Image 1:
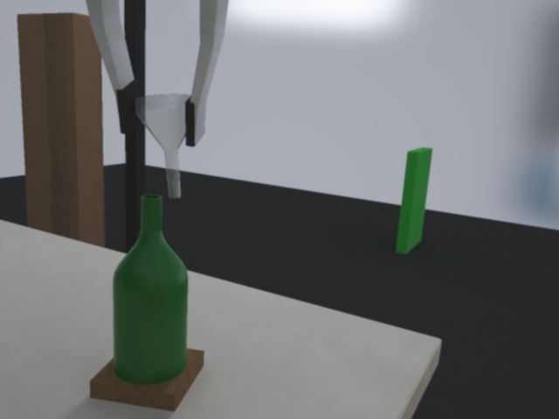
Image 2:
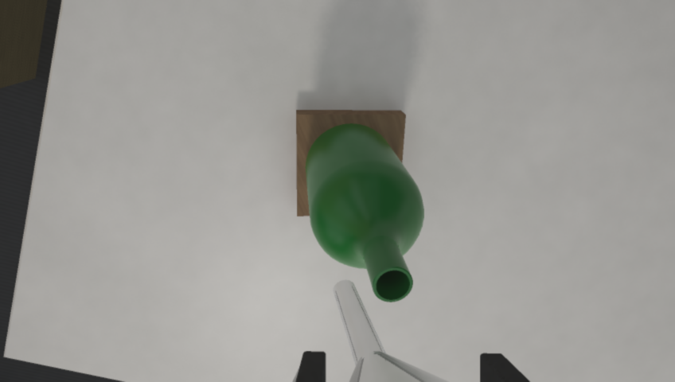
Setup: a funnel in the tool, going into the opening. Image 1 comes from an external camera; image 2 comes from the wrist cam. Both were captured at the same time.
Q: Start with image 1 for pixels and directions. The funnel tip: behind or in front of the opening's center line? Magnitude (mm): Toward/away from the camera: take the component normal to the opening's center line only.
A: In front, 7 mm
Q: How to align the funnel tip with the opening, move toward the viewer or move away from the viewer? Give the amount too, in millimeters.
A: Away, 7 mm
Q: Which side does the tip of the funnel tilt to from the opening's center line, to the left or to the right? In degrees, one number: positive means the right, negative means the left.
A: 5.2
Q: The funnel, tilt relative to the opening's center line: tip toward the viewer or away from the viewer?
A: Toward
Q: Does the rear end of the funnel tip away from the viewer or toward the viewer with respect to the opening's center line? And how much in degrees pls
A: Away, 9.8°
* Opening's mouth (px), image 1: (151, 196)
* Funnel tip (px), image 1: (175, 197)
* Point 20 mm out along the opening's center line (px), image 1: (151, 170)
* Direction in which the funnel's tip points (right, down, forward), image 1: [0.07, 0.99, 0.08]
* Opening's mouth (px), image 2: (392, 285)
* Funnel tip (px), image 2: (343, 288)
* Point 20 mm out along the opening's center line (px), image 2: (404, 318)
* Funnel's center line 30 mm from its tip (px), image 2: (367, 351)
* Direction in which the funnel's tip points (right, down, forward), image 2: [-0.23, -0.47, 0.85]
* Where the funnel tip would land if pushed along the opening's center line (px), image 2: (343, 287)
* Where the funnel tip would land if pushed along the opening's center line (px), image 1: (174, 199)
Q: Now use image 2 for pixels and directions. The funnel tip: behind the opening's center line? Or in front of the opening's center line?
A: In front
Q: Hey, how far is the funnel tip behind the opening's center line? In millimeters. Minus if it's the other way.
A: -5
